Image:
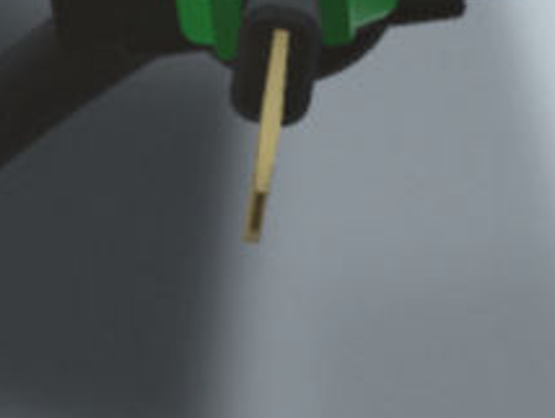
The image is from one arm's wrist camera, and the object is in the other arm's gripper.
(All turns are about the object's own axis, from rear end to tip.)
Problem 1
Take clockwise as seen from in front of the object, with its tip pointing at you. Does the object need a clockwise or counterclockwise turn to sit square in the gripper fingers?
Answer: counterclockwise
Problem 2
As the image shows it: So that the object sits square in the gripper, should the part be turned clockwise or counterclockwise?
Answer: counterclockwise
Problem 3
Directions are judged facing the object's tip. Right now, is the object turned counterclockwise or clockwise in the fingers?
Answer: clockwise
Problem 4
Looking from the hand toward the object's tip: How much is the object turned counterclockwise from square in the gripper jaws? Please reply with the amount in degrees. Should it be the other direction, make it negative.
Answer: 18
